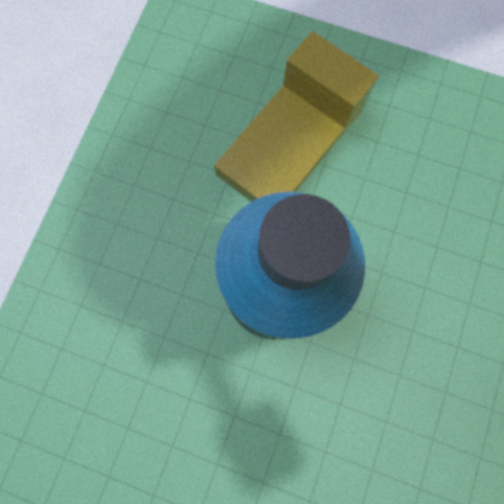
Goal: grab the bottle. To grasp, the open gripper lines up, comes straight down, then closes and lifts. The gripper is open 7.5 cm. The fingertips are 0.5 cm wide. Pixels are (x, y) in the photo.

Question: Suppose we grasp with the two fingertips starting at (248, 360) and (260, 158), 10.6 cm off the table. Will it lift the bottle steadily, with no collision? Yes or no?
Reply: No
